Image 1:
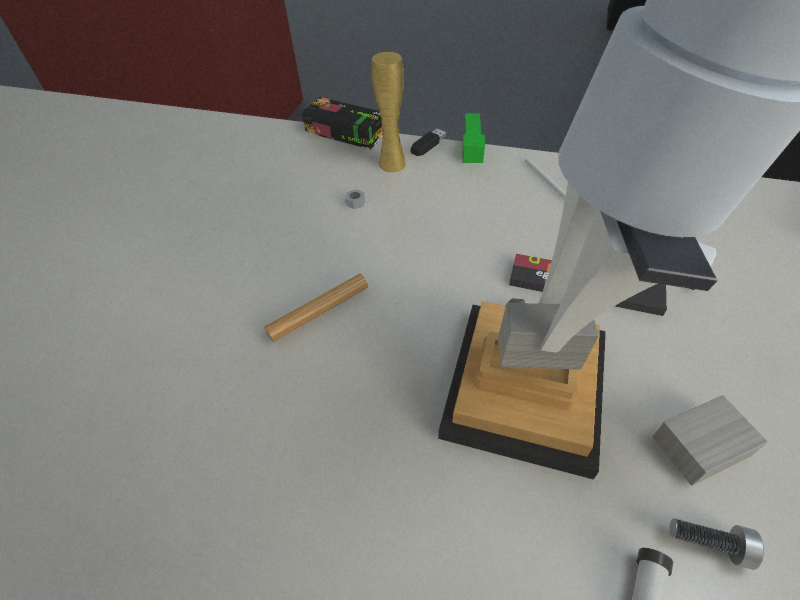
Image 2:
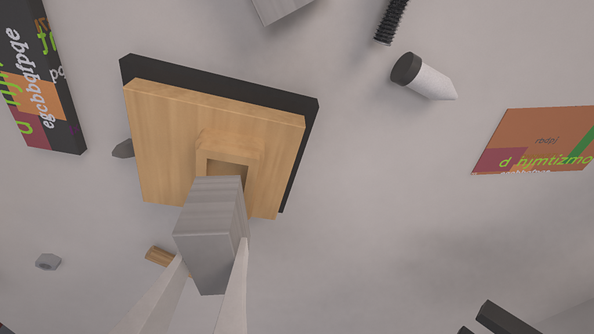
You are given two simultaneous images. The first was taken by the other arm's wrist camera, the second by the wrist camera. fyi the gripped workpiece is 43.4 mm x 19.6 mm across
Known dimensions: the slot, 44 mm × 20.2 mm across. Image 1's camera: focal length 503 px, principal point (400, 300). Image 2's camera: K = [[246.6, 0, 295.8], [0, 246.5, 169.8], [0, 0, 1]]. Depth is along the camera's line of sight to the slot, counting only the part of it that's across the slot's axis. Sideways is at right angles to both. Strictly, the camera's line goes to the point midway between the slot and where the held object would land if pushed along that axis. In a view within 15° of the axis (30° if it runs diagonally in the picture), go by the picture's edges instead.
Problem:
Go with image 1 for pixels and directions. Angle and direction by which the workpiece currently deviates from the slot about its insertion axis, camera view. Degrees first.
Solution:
14° counterclockwise

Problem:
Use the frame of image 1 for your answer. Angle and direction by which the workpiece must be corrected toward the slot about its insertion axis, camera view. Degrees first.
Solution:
14° clockwise

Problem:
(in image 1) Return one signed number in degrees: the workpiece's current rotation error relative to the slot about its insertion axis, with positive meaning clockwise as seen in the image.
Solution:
-14

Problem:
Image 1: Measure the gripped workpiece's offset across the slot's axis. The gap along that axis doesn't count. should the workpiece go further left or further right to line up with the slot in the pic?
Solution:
further left

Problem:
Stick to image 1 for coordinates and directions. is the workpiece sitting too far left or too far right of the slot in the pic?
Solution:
too far right

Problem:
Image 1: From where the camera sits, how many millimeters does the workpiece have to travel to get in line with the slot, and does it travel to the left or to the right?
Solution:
3.1 mm, to the left

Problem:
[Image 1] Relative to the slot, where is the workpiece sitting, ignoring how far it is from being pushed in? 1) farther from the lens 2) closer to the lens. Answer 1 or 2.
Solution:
2

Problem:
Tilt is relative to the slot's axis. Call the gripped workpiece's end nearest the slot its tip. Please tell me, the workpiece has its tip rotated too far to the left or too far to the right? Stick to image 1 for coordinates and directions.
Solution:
Too far to the left.
